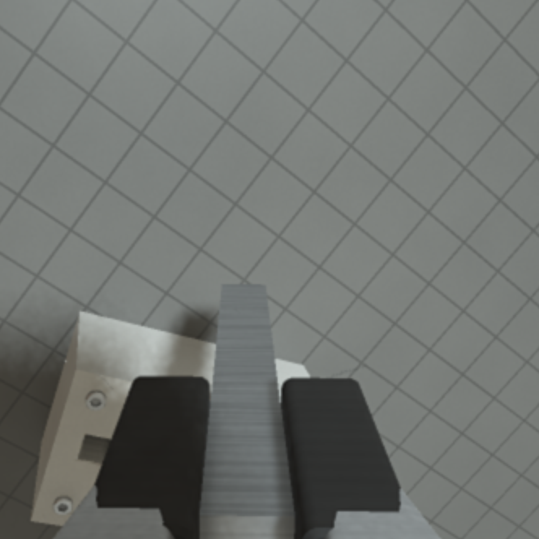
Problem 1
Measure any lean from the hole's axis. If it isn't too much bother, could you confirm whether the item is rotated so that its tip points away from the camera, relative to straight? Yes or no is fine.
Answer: Yes

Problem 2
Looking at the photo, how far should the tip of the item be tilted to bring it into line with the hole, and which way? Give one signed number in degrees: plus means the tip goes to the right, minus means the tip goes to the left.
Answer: -10°

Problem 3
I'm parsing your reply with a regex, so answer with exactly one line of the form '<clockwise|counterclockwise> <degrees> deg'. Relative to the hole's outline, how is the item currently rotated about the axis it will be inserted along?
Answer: counterclockwise 18 deg

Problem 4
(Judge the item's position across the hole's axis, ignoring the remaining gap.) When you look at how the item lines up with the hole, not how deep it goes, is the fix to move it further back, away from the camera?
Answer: Yes

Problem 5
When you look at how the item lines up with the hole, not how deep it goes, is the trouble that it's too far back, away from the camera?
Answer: No

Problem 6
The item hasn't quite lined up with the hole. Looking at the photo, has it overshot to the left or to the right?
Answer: It has overshot to the right.

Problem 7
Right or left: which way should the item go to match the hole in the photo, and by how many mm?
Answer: Left, 33.5 mm
